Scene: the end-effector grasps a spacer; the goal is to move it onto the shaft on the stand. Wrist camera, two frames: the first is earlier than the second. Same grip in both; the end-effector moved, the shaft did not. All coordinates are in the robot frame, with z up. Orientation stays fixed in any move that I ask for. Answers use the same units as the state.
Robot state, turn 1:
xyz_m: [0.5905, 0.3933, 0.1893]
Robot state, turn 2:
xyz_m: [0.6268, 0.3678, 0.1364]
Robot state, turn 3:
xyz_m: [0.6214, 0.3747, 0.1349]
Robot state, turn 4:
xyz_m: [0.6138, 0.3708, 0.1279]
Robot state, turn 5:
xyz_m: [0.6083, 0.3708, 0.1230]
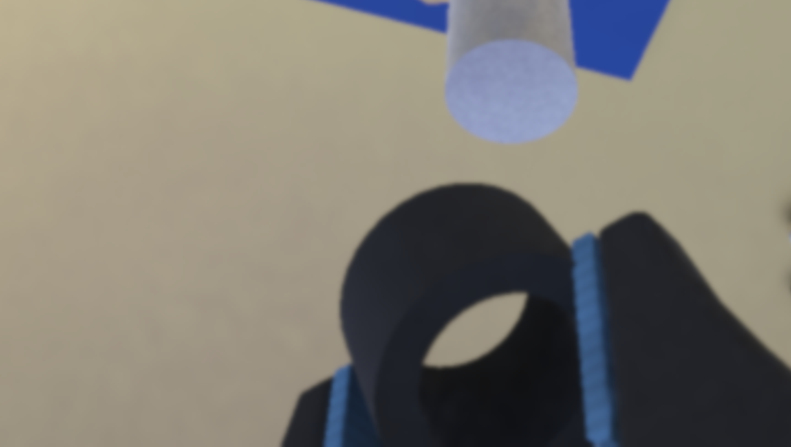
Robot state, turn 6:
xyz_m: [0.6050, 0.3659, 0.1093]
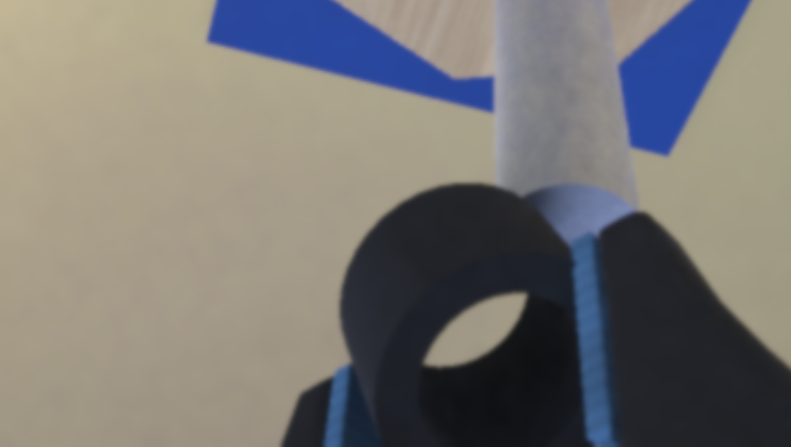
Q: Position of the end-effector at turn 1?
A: [0.5905, 0.3933, 0.1893]
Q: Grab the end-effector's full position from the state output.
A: [0.6050, 0.3659, 0.1093]
